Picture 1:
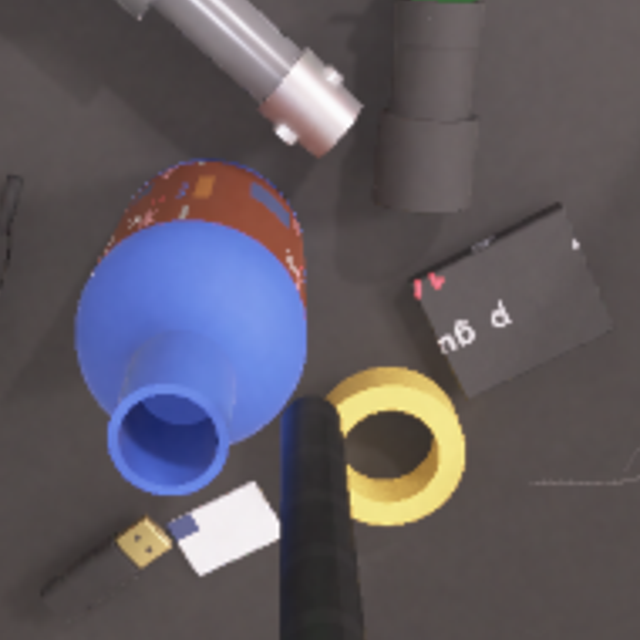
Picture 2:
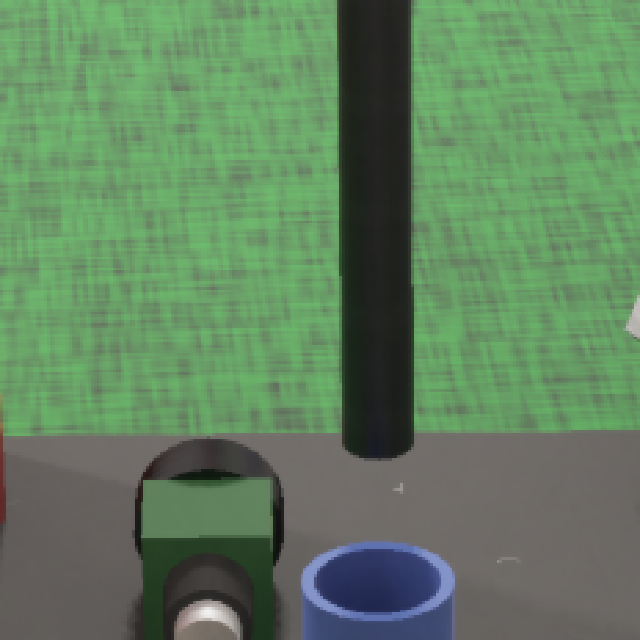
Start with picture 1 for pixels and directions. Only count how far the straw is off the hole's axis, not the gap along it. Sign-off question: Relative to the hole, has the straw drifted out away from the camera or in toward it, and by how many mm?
In toward the camera, 9 mm
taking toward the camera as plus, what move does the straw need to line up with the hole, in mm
-9 mm
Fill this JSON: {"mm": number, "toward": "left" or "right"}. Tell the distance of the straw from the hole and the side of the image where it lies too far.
{"mm": 25, "toward": "right"}
